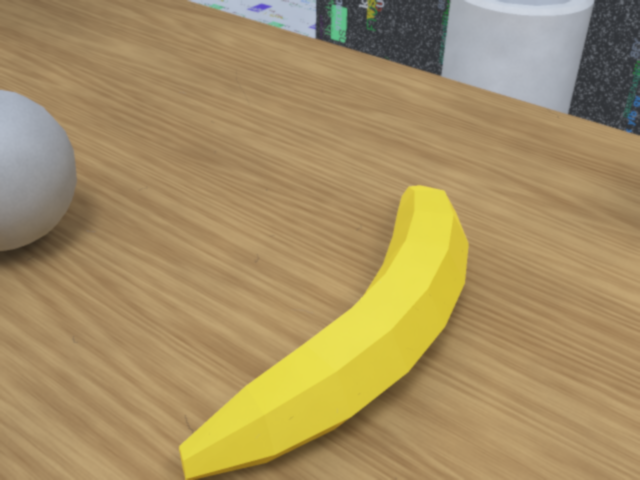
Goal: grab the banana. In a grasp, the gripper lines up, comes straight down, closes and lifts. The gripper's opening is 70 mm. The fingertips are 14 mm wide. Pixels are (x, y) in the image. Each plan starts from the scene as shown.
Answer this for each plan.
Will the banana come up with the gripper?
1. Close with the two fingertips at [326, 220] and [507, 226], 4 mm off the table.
Yes.
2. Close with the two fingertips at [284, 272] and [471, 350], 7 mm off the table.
Yes.
